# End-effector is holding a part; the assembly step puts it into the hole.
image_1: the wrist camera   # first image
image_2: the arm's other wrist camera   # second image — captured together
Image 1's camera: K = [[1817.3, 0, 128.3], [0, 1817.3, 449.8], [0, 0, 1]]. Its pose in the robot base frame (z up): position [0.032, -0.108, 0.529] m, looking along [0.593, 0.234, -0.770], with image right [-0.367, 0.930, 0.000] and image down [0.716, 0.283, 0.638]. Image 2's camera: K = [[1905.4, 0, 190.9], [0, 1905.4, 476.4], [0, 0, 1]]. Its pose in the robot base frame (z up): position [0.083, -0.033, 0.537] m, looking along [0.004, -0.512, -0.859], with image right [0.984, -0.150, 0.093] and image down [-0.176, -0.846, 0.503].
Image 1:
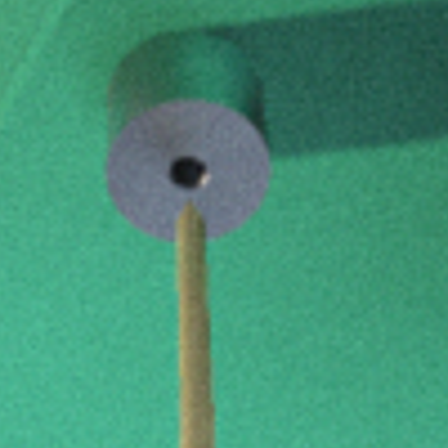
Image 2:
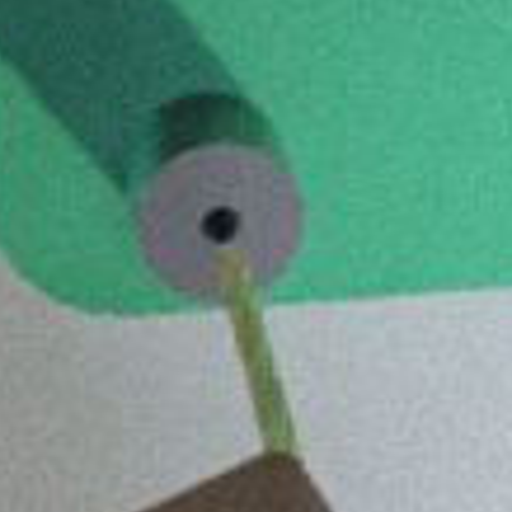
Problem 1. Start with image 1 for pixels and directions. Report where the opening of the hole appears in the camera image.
(188, 173)
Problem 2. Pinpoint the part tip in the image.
(189, 201)
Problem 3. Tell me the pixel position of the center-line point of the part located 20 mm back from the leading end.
(197, 393)
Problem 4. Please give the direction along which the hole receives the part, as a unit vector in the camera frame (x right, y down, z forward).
[0.00, -0.64, 0.77]
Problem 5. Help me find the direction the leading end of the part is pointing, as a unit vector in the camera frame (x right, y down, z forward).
[0.01, -0.64, 0.77]
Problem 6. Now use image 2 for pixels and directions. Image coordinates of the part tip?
(226, 246)
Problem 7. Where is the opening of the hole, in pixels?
(220, 225)
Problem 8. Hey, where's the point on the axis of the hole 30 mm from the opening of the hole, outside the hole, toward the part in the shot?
(285, 461)
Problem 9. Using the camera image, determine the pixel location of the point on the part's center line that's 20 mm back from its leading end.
(268, 400)
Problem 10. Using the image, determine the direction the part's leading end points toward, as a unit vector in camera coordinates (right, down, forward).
[-0.10, -0.51, 0.86]
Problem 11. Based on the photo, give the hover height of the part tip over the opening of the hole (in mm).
3 mm
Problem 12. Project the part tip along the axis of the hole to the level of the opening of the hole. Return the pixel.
(220, 225)
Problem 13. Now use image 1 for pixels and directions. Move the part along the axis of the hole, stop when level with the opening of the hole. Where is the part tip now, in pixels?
(188, 173)
